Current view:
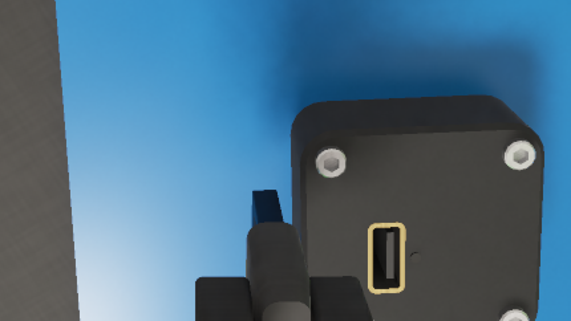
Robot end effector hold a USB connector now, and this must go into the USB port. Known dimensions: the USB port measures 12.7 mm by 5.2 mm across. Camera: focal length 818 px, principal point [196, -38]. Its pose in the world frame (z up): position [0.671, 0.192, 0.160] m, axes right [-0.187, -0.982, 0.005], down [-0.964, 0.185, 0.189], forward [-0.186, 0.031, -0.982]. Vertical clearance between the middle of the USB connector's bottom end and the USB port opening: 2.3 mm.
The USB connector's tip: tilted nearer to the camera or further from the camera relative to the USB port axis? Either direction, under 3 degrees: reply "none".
Nearer
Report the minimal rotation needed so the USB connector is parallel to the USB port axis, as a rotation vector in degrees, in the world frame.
[0, 7, 0]
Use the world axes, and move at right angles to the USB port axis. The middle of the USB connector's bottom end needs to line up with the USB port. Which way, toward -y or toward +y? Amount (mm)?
-y, 21.3 mm
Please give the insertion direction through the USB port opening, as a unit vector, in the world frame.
[0.00, 0.00, -1.00]
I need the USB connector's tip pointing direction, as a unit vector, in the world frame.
[0.12, 0.00, -0.99]
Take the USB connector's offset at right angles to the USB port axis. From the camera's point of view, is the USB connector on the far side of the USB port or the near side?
The near side
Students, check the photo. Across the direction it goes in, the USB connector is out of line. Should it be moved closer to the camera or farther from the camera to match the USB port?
Farther
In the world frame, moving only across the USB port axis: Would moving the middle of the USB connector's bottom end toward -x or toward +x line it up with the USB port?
-x
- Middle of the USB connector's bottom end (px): [263, 217]
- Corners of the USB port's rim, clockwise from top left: [372, 227], [400, 226], [400, 288], [372, 289]
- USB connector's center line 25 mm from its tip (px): [281, 315]
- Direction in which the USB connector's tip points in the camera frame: [-0.03, -0.31, 0.95]
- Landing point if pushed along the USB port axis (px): [262, 211]
